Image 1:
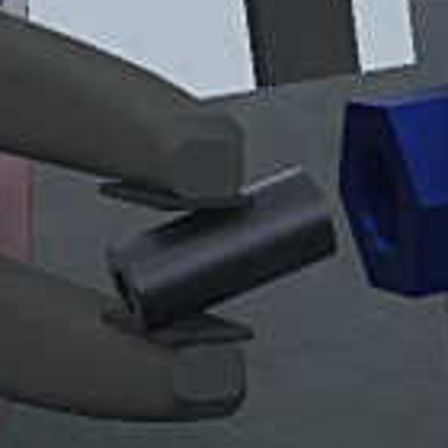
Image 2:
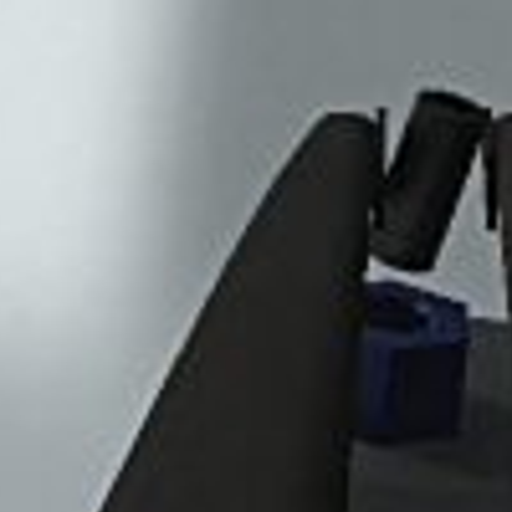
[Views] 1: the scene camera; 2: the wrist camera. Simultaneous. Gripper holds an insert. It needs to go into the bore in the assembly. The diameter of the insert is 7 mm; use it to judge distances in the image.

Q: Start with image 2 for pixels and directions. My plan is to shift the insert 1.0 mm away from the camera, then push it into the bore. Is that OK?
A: Not yet. That move goes the wrong way. Swing the insert's back end 12° left, pivoting on its leading end. Shift the insert 1.0 mm toward the camera. Then slide it straight in.
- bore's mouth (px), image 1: [378, 198]
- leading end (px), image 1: [315, 212]
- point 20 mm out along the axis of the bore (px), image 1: [125, 246]
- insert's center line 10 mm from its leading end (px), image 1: [193, 263]
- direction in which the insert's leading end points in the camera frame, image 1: [0.87, -0.36, 0.34]
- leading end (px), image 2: [398, 254]
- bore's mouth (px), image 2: [391, 312]
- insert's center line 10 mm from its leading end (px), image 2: [433, 159]
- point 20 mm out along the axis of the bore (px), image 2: [417, 108]
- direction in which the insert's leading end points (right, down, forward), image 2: [-0.32, 0.92, 0.22]
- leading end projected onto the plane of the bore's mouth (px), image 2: [391, 308]
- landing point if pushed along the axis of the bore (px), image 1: [382, 199]
